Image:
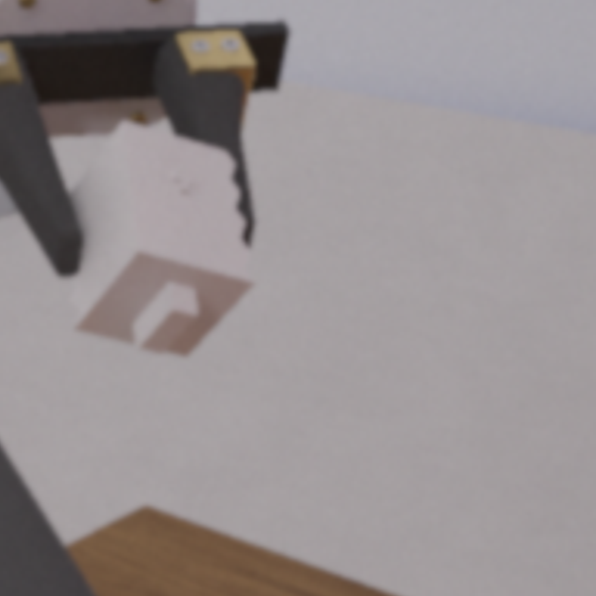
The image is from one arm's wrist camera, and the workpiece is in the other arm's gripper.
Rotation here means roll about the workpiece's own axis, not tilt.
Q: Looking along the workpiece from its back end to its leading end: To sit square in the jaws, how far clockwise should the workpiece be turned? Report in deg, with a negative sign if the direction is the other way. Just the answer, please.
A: 20.3

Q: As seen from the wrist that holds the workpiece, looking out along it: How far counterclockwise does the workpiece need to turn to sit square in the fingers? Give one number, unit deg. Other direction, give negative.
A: -20.3
